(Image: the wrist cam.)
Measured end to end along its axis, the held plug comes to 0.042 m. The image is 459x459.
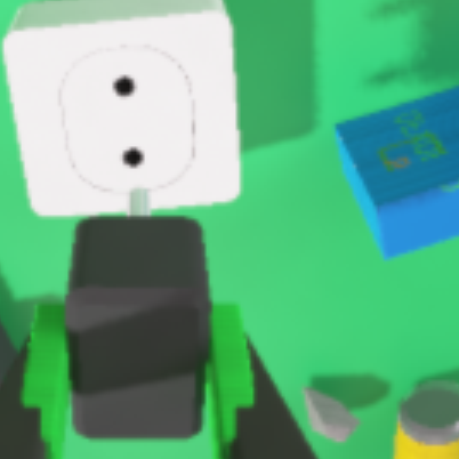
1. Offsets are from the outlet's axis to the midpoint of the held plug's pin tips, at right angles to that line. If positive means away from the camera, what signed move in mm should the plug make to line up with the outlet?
-8.3 mm
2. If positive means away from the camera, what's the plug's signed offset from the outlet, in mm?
+8.3 mm
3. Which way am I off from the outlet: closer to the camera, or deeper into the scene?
Deeper into the scene.
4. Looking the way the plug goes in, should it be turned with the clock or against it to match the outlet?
Against it
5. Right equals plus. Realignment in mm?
-2.3 mm
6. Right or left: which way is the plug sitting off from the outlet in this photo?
right
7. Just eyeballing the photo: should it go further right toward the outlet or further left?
It should go further left.
